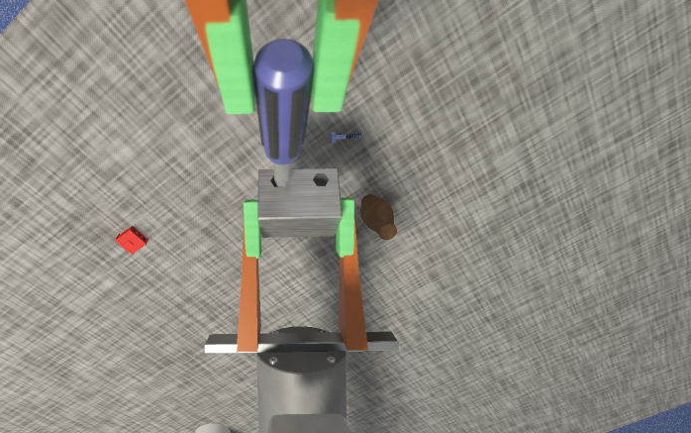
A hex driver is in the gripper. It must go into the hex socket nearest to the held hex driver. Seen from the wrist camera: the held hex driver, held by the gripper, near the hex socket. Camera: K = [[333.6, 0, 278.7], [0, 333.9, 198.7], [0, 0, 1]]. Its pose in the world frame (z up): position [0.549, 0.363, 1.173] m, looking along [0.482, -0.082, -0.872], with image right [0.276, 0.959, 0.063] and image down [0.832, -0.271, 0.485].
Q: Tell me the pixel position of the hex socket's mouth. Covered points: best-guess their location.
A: [278, 180]
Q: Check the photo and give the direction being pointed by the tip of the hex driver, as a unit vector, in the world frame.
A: [0.69, -0.15, -0.71]
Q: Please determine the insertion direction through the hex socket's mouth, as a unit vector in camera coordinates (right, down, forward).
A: [0.02, 0.39, 0.92]
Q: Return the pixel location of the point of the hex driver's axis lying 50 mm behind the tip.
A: [282, 145]
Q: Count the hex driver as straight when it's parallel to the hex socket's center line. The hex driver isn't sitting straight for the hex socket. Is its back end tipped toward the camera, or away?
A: Toward
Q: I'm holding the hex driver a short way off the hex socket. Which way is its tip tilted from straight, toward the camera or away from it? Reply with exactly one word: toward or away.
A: away
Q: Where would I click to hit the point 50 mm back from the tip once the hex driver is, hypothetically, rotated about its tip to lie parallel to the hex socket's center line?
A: [280, 132]
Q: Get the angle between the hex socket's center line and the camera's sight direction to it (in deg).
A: 26°
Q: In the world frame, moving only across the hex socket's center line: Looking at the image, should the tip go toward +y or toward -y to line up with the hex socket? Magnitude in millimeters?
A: -y, 2.0 mm
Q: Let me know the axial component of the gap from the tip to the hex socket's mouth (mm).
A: 0.6 mm
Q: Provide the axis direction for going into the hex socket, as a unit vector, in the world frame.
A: [0.77, -0.16, -0.61]
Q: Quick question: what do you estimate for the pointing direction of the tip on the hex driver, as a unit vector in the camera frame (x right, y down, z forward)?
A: [0.01, 0.26, 0.96]
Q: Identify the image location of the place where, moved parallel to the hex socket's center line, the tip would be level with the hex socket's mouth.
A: [282, 181]
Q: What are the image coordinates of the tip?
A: [282, 180]
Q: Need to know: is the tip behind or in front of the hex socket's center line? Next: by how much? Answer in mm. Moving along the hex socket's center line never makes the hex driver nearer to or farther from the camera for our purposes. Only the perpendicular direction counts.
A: in front, 0.5 mm
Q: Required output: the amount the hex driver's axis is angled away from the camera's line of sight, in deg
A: 18°
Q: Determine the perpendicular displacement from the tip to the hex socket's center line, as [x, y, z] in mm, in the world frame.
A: [-0.8, -2.0, -0.5]
